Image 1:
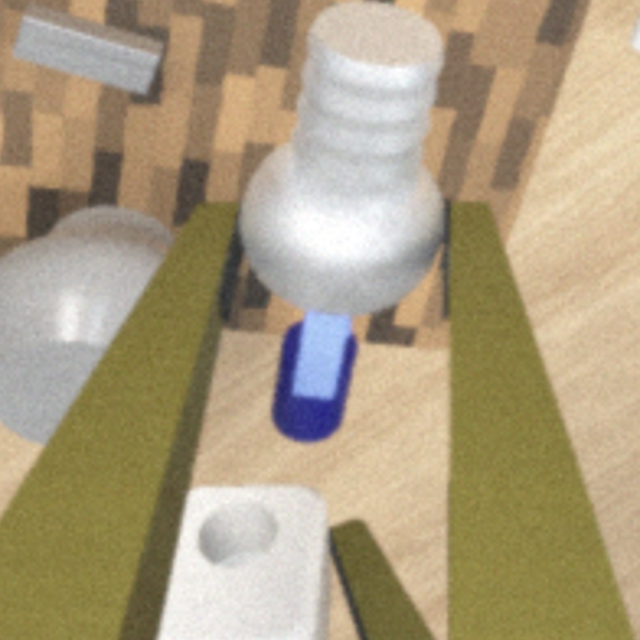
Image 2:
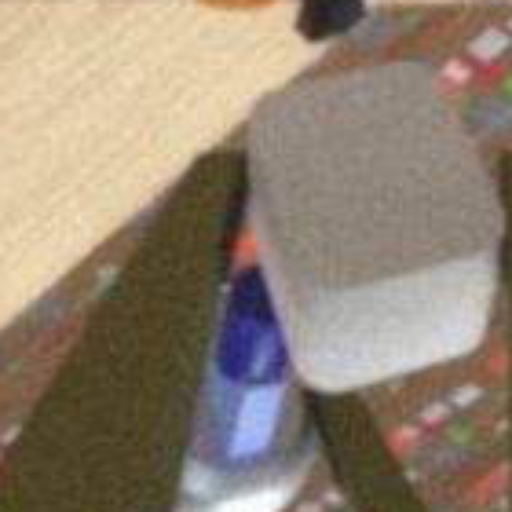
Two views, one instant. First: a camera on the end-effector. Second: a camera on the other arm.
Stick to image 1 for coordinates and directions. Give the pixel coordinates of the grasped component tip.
(307,415)
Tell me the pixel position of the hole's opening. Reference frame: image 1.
(237,533)
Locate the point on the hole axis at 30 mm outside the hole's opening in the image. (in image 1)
(222,400)
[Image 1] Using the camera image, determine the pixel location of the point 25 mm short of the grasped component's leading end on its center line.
(328,299)
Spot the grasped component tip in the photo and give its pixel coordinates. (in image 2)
(267,292)
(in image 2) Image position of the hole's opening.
(360,251)
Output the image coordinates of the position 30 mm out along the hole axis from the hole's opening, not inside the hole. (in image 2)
(353,364)
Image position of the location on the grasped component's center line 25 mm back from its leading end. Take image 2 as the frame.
(241,386)
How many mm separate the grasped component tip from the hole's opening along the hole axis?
17.4 mm
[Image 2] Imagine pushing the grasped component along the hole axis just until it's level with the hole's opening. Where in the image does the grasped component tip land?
(266,223)
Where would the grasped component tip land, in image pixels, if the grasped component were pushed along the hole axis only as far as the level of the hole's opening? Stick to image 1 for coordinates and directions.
(311,489)
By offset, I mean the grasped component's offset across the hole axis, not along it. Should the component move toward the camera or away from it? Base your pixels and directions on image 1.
toward
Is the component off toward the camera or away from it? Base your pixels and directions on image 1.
away
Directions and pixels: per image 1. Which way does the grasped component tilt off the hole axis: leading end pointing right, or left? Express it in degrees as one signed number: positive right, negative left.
-10
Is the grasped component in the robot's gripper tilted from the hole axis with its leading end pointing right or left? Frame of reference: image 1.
Left
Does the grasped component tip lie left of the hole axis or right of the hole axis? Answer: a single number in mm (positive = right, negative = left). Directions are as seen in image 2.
-12.9
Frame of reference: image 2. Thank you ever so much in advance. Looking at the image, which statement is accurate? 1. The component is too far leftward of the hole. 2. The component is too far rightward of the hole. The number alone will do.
1
